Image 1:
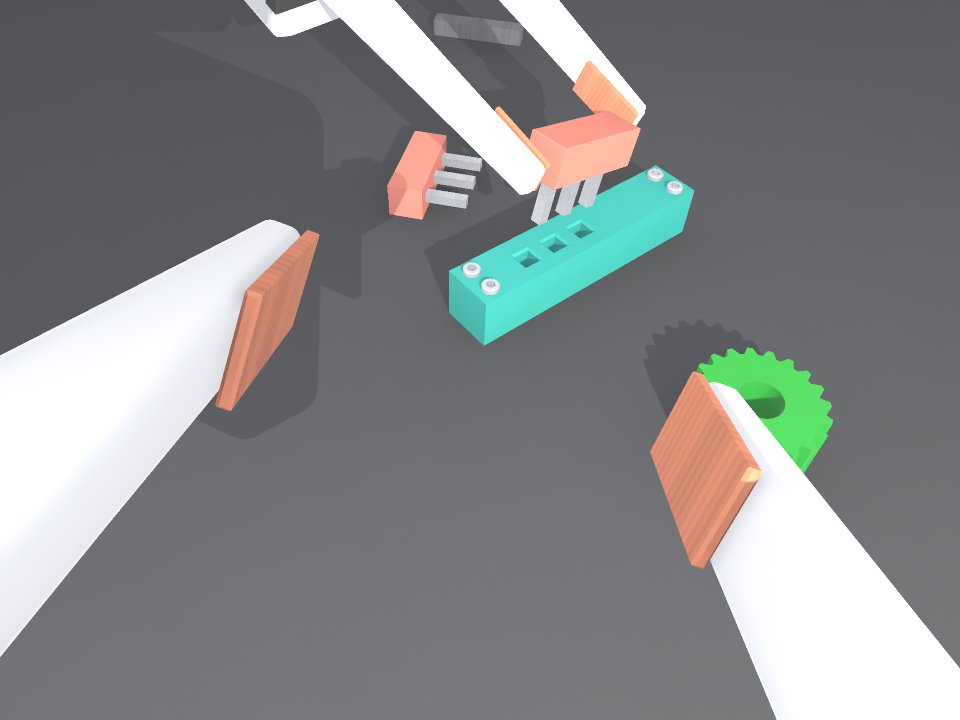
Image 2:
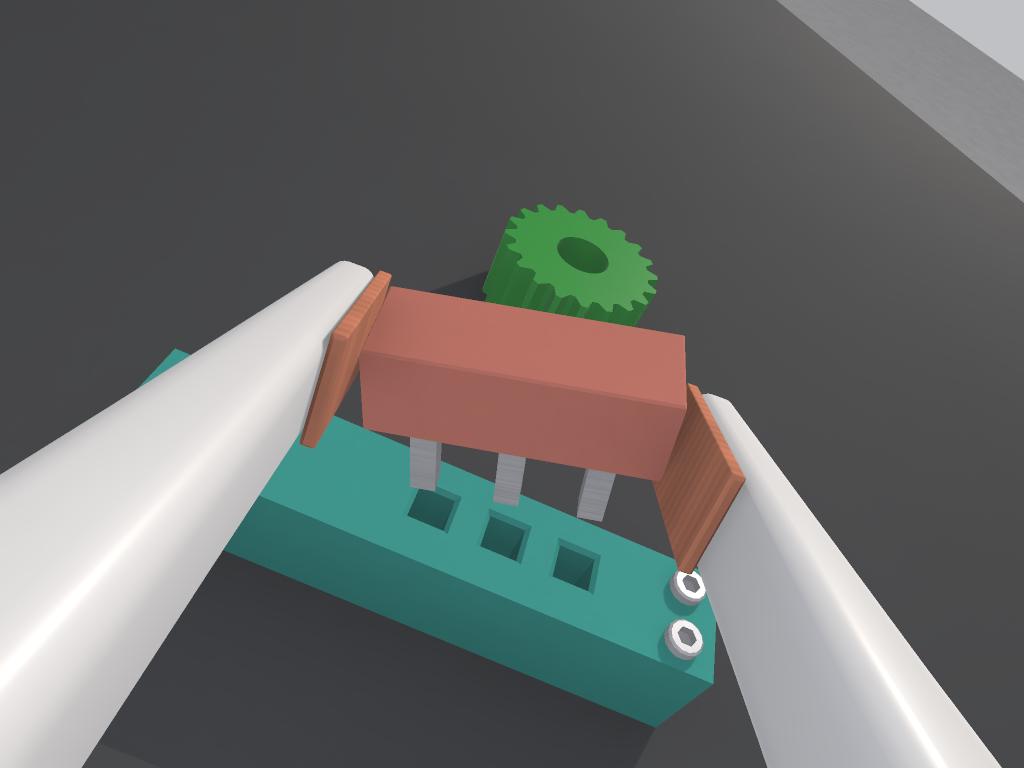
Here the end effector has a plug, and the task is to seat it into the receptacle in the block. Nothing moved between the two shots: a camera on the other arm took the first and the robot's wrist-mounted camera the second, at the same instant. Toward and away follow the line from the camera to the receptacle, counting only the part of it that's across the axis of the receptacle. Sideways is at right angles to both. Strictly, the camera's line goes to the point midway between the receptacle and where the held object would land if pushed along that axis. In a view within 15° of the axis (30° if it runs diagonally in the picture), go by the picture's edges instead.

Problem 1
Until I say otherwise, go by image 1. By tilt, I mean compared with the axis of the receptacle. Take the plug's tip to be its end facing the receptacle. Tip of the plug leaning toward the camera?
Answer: Yes
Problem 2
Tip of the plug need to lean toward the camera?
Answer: No
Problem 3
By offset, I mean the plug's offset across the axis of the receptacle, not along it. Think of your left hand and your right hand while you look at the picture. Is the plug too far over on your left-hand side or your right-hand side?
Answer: It's too far over on the right-hand side.
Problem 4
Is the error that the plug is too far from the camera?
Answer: Yes
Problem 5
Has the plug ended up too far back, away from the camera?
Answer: Yes
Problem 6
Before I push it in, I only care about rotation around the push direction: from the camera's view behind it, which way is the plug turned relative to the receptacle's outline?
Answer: Counterclockwise
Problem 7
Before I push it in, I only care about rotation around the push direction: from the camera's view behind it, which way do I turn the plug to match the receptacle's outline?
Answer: Clockwise
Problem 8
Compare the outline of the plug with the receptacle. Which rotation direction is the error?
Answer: Counterclockwise
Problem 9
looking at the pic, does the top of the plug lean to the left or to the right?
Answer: right
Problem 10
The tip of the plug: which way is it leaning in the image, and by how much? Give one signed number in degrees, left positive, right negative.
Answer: 9°
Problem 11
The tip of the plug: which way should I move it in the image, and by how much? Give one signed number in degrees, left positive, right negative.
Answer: -9°
